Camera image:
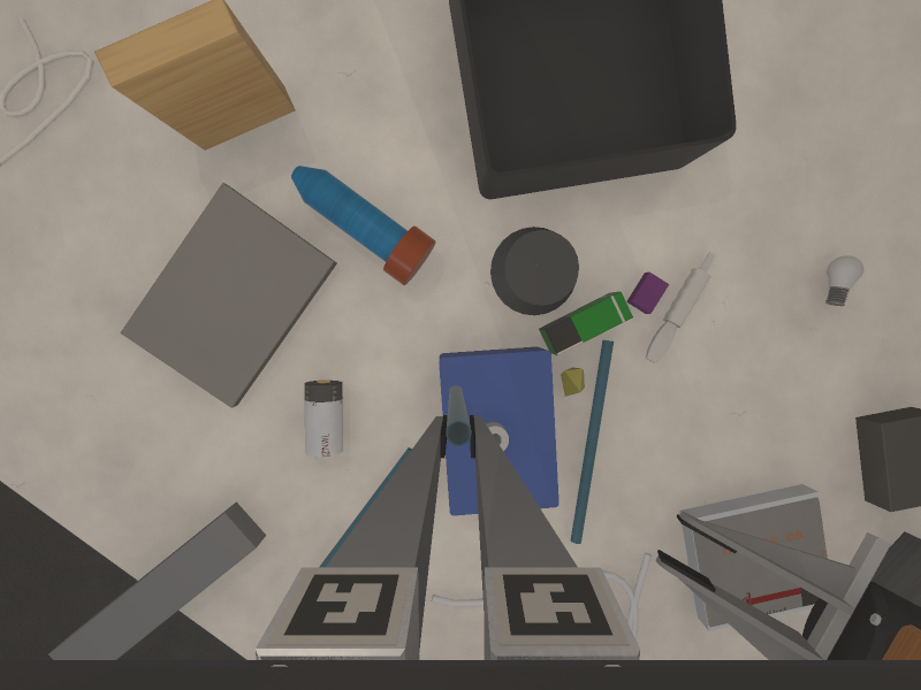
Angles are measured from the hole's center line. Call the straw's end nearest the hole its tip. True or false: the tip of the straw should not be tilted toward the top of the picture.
False

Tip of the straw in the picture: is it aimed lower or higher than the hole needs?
lower

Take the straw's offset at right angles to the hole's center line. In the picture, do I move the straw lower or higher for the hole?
Move it lower in the picture.

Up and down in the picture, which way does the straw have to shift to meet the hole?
Down

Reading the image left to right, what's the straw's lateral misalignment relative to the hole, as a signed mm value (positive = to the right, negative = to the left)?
-25.2 mm

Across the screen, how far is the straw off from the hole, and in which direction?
25.2 mm to the left

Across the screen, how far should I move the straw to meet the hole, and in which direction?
25.2 mm to the right
